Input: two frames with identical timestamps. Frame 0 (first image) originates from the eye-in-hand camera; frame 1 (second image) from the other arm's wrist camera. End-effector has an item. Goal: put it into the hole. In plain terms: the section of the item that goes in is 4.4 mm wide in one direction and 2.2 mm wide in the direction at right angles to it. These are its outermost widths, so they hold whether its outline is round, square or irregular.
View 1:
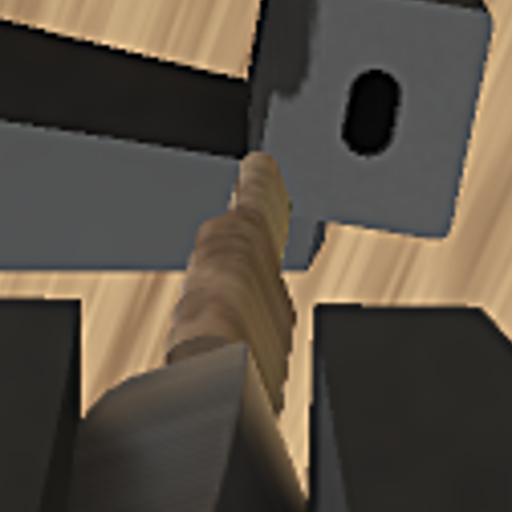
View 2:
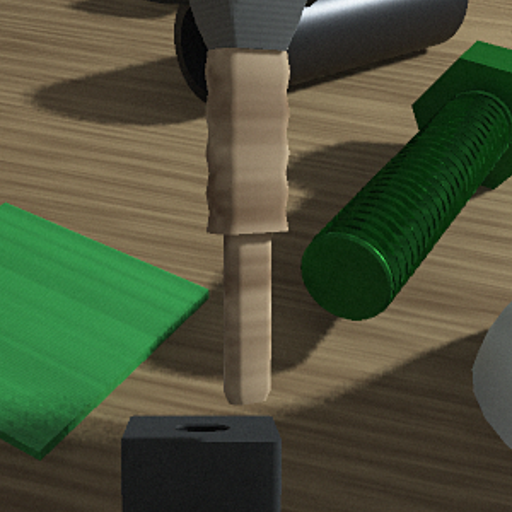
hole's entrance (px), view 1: (372, 112)
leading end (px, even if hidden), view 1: (267, 183)
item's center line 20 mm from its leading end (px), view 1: (236, 321)
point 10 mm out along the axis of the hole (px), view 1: (385, 172)
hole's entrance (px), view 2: (201, 427)
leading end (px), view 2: (247, 401)
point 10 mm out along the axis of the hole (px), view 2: (201, 322)
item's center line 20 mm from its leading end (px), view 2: (247, 168)
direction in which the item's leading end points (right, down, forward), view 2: [0.01, 0.98, 0.20]
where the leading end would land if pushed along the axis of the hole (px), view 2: (247, 441)
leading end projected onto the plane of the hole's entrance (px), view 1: (265, 161)

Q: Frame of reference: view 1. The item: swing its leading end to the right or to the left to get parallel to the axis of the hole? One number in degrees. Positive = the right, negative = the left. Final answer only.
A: -5.3

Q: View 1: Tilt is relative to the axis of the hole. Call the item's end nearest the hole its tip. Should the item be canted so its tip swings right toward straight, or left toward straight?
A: Left

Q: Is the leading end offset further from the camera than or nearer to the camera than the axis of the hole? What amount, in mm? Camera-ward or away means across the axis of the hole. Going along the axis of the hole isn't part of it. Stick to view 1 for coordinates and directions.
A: 2 mm further

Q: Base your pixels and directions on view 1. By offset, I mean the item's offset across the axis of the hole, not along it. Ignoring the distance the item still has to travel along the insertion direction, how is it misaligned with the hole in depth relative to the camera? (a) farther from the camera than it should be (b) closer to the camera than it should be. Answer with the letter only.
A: a

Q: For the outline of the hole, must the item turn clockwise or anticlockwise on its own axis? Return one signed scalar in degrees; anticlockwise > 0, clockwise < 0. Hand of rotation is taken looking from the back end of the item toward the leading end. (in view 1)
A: -30.4

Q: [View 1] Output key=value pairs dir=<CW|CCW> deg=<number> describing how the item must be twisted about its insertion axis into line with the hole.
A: dir=CW deg=30.4

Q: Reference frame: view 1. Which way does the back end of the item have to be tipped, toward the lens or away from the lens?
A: Away from the lens

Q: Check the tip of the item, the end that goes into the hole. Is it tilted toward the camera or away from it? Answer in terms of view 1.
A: Away from it

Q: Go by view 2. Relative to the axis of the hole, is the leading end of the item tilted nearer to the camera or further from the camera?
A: further

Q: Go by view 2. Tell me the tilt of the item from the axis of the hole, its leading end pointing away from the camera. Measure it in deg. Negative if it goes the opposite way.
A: 5.8
